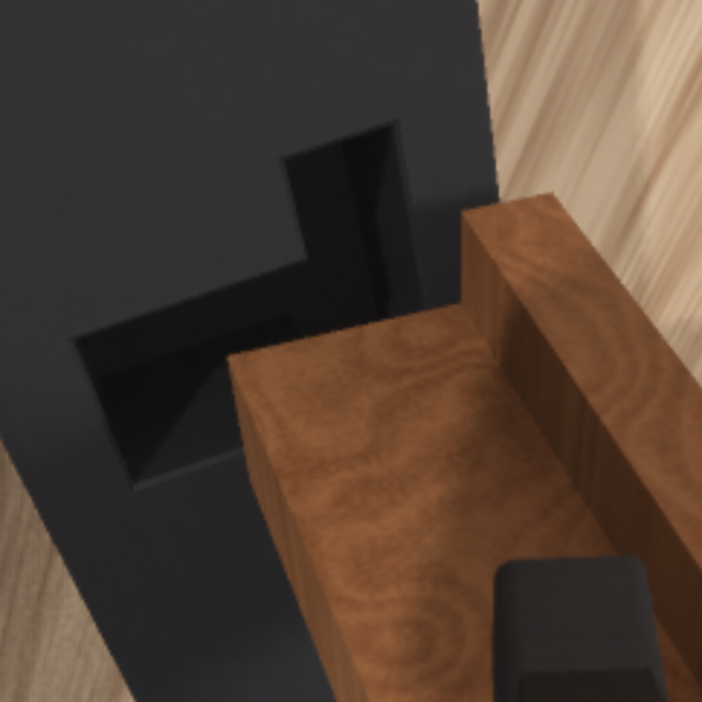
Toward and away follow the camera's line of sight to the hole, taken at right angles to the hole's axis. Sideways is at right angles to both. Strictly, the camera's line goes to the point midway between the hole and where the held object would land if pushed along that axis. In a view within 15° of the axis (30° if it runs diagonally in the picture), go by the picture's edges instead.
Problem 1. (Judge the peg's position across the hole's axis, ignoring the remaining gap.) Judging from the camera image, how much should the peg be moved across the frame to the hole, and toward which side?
8.2 mm toward the left

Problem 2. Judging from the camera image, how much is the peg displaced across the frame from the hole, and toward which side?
8.2 mm toward the right

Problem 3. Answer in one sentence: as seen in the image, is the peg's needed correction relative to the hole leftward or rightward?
Its needed correction is leftward.

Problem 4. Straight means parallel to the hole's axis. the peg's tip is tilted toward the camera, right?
yes

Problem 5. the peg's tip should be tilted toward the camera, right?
no

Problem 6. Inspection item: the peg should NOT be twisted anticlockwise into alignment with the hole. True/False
False

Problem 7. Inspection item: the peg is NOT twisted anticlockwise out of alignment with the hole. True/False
True

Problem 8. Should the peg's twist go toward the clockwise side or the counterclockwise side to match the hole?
counterclockwise

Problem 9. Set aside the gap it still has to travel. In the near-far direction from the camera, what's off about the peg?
It's too far from the camera.

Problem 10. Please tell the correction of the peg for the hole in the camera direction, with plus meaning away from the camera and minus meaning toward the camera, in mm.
-6.2 mm
